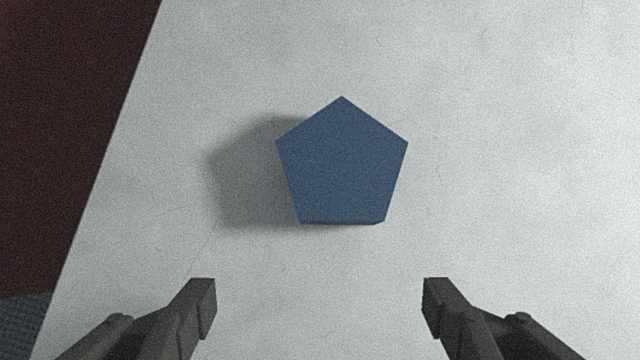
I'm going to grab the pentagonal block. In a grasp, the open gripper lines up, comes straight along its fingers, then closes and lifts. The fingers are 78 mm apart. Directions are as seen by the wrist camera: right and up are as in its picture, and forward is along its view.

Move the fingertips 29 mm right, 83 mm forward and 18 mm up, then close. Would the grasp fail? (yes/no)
yes

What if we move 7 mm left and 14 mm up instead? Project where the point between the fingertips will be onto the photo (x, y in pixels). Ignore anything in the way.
[300, 256]

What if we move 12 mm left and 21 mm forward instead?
[290, 279]
